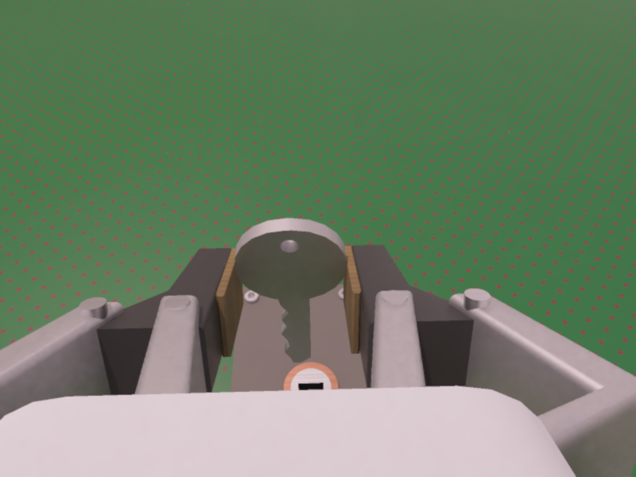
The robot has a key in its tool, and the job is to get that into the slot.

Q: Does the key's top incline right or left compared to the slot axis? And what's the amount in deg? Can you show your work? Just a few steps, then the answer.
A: Leading end at (297, 358)
50 mm back along its center line: (290, 252)
If it were straight, that would be at (294, 252)
The difference has a component of 4.0 px left
At about 4.44 px/mm, that's 4.0 / 4.44 = 0.9 mm
Its top leans asin(0.9 / 50) = 1° that way, so its leading end points right
Answer: left, 1°

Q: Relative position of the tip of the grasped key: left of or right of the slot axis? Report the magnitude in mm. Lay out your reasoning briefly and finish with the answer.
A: Leading end at (297, 358), slot at (310, 387)
Gap along the axis ≈ 27.2 mm
Pushed straight in, it lands at (298, 396)
Its miss has a component of 12.4 px left
Scale that way ≈ 2.87 px/mm
Offset = 12.4 / 2.87 = 4.3 mm
Answer: left, 4.3 mm

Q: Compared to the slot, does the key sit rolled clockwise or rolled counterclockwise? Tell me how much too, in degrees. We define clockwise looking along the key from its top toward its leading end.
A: clockwise, 1°

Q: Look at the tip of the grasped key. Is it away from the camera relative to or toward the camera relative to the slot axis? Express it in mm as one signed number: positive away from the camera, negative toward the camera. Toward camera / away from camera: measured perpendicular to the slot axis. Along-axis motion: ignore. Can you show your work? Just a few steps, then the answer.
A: Leading end at (297, 358), slot at (310, 387)
Gap along the axis ≈ 27.2 mm
Pushed straight in, it lands at (298, 396)
Its miss has a component of 9.0 px toward the camera
Scale that way ≈ 2.75 px/mm
Offset = 9.0 / 2.75 = 3.3 mm
Answer: -3.3

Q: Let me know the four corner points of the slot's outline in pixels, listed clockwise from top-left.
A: (298, 383), (323, 382), (323, 391), (298, 392)

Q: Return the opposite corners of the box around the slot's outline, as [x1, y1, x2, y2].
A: [298, 382, 323, 392]

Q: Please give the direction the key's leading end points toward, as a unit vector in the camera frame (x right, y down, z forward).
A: [0.00, 0.67, 0.74]

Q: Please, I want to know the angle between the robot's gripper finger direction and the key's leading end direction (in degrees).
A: 64°

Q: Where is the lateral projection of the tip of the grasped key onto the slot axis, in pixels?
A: (311, 348)
